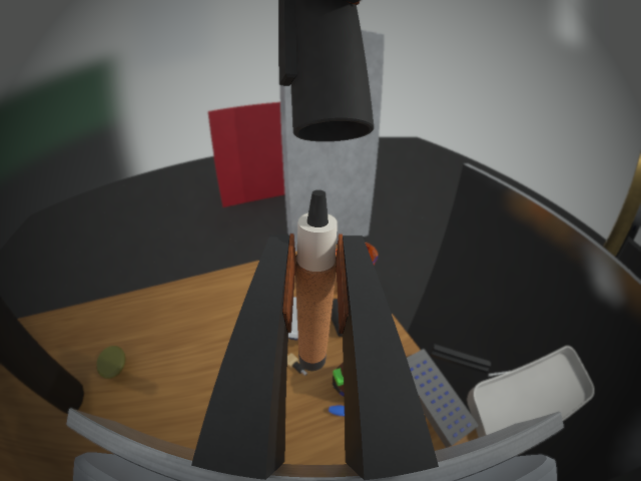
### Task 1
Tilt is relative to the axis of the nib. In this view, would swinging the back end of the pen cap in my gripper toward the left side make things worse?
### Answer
Yes
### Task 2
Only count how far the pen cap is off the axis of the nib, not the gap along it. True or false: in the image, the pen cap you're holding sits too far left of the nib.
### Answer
False
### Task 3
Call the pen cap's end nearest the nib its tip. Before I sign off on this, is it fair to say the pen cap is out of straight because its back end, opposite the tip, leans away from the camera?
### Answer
Yes
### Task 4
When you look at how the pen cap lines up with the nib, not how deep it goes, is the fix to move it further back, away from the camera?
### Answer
Yes
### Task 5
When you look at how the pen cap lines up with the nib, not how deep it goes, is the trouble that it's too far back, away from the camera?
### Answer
No
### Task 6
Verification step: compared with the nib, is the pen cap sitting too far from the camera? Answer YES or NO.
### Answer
NO
